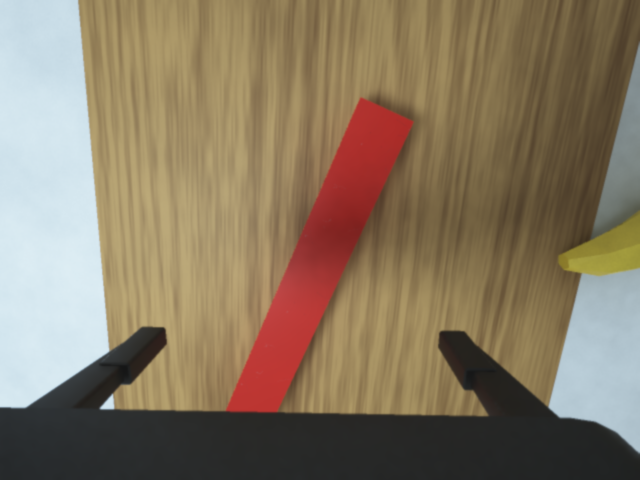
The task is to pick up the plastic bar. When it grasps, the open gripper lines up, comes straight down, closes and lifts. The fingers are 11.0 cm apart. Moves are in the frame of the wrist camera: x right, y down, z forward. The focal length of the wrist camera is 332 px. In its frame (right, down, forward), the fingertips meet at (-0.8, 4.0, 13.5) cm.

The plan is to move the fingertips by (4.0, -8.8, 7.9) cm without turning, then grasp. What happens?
It swings in the fingers, since they grip too far from its center of mass.
